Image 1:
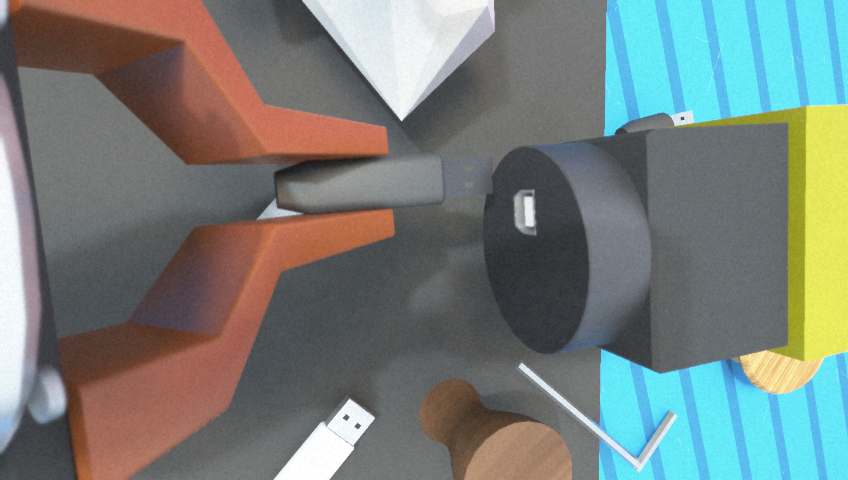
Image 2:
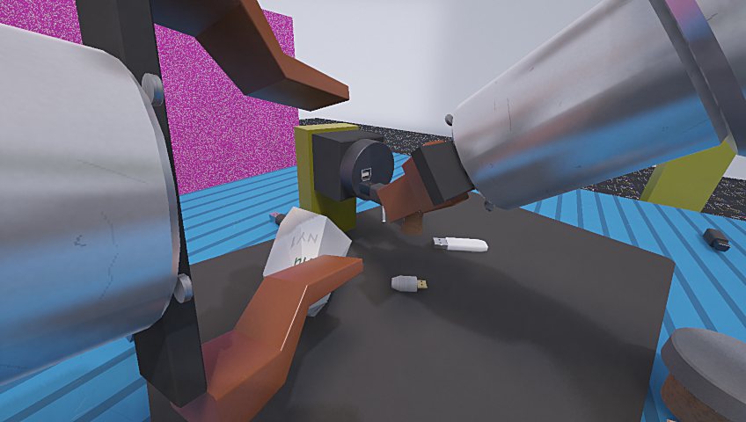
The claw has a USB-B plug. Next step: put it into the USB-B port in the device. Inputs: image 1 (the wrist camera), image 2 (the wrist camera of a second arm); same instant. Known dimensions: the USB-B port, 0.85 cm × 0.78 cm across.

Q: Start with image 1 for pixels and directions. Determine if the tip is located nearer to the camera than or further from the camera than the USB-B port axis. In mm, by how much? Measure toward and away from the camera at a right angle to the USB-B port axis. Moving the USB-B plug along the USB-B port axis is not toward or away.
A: 5.4 mm further

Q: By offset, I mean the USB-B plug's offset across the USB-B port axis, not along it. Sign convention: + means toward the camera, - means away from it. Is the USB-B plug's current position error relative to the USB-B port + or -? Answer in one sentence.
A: The error is -.
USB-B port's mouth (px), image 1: (524, 211)
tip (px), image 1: (485, 175)
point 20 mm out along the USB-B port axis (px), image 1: (438, 220)
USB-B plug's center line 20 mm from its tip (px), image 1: (399, 181)
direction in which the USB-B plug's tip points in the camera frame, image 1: [0.94, -0.10, 0.32]
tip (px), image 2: (363, 186)
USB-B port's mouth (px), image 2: (366, 174)
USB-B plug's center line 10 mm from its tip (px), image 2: (372, 190)
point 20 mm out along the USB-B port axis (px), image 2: (386, 182)
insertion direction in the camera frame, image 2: [-0.70, -0.33, 0.63]
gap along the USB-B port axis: 6.0 mm
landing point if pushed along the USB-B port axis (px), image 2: (357, 184)
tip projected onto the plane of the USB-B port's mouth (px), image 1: (509, 173)
